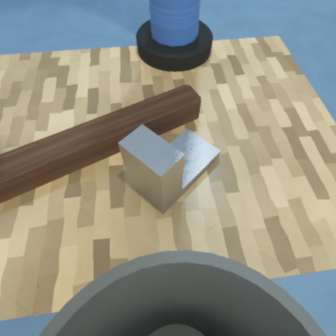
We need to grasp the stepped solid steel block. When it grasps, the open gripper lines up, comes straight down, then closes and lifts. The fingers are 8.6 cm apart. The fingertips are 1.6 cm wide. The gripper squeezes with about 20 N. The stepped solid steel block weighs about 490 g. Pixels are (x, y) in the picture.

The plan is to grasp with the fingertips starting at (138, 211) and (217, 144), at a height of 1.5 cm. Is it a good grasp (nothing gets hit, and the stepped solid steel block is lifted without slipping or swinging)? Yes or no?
Yes
